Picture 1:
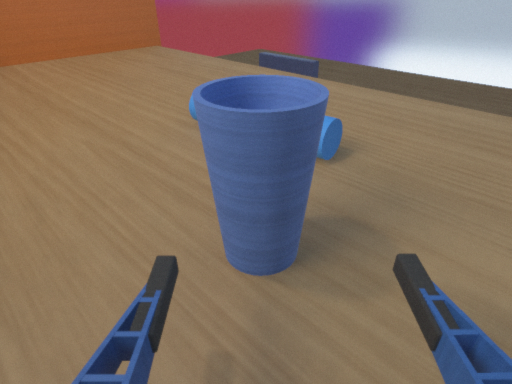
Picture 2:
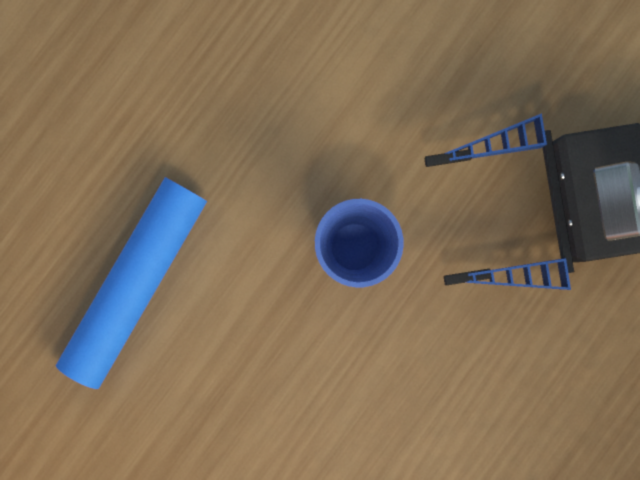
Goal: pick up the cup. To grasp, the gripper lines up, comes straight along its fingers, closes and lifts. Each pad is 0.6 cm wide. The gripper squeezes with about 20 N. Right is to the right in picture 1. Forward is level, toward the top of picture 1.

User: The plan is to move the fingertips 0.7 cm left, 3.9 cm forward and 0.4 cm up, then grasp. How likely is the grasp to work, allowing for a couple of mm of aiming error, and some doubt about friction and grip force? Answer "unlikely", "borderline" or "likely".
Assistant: unlikely

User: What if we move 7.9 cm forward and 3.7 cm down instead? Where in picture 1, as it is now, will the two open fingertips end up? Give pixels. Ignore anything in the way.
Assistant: (210, 218) and (338, 217)

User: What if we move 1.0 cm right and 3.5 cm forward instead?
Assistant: (214, 209) and (389, 208)

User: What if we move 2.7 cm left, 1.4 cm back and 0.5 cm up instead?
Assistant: (88, 283) and (331, 282)
